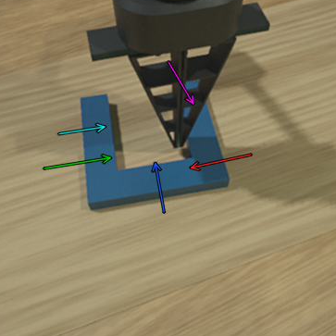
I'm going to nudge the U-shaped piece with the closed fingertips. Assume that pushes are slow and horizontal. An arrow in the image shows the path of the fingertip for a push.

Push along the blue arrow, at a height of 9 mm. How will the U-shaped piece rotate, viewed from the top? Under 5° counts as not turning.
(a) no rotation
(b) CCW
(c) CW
a
